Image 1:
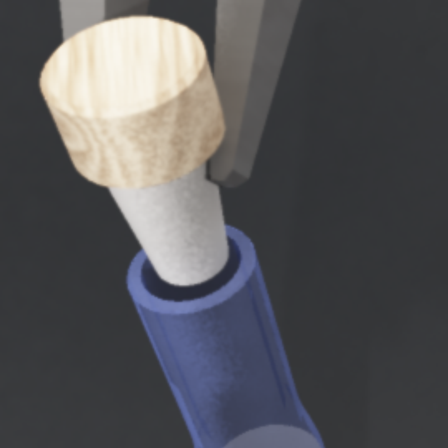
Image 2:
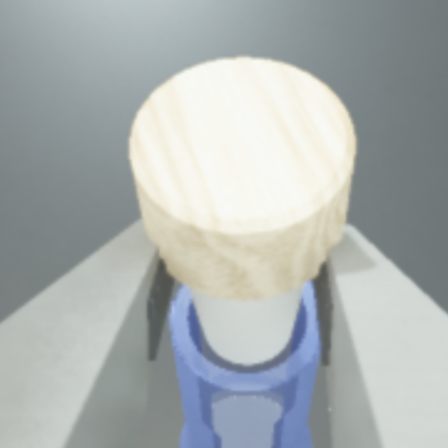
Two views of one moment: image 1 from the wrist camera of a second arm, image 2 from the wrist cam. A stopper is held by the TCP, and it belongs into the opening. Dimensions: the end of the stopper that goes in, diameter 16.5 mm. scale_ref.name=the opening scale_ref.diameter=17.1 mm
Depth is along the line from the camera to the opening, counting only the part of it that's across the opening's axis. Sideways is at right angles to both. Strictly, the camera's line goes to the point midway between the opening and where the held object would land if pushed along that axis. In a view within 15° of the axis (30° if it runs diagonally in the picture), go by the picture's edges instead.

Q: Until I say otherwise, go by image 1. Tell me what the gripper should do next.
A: Swing the stopper's back end 2° farther from the camera, pivoting on its tip. Move the stopper 0.5 mm left and 1.1 mm closer to the camera. Then push it straight in.
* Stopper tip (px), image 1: (192, 258)
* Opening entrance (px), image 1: (191, 264)
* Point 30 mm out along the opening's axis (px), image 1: (140, 125)
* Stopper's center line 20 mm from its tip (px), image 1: (161, 171)
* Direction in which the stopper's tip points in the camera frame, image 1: [0.04, 0.68, 0.73]
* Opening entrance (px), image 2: (247, 317)
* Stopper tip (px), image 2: (247, 324)
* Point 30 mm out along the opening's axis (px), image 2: (248, 200)
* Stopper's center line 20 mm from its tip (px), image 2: (245, 247)
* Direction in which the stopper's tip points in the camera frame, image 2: [0.00, 0.56, 0.83]
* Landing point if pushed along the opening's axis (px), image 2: (247, 325)
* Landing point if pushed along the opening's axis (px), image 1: (192, 259)
